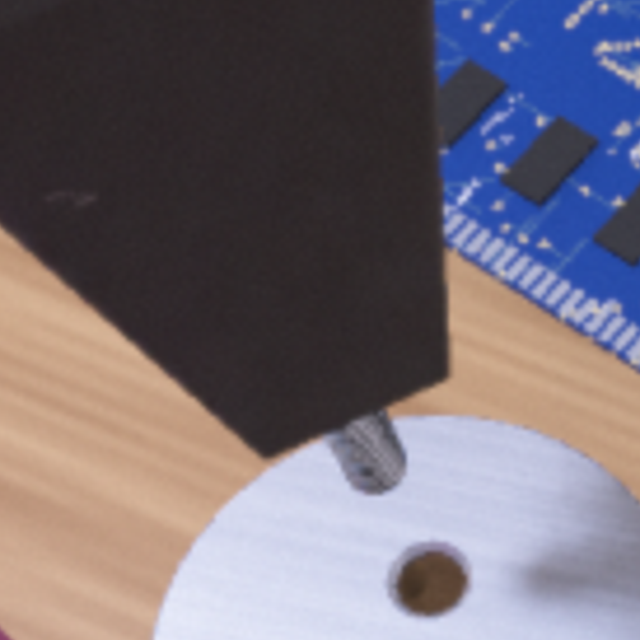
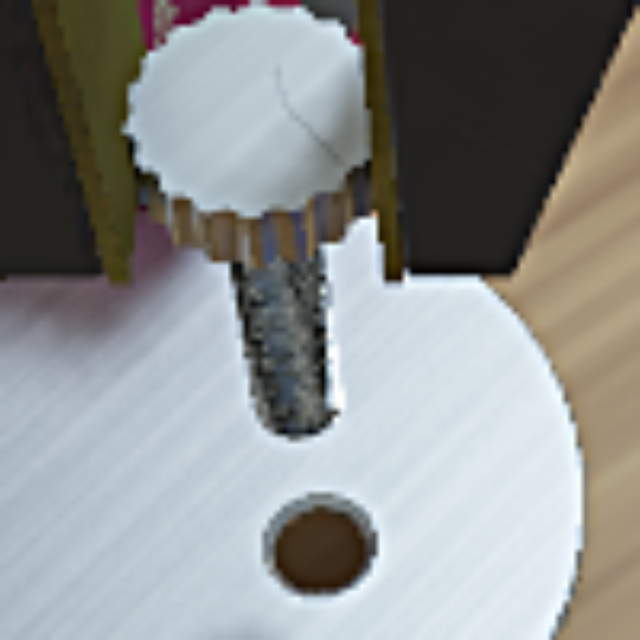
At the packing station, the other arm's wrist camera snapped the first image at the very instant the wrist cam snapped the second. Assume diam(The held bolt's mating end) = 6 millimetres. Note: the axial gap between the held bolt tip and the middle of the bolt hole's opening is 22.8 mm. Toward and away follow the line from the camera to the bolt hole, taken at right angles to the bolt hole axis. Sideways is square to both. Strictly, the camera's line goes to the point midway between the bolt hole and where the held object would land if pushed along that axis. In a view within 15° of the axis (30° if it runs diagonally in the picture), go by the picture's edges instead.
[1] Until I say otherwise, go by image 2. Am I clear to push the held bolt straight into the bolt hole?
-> Yes. It's lined up and straight, so push it straight in.
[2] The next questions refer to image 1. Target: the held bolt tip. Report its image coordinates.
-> (375, 467)
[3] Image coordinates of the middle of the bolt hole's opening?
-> (429, 579)
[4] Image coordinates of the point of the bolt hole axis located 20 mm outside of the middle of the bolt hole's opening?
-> (381, 484)
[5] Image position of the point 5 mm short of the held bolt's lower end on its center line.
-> (361, 439)
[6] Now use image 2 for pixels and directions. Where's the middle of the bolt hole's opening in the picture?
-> (319, 545)
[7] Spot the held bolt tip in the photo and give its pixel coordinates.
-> (297, 403)
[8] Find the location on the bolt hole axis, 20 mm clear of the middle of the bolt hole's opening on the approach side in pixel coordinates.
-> (300, 420)
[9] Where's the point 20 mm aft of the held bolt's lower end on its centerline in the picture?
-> (274, 245)
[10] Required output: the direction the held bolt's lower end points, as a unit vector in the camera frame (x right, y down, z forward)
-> [-0.01, 0.54, 0.84]
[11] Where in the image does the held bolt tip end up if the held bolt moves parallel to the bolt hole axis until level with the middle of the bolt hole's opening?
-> (320, 547)
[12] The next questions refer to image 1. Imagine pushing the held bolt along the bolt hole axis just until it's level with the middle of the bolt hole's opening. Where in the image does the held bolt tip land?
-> (431, 578)
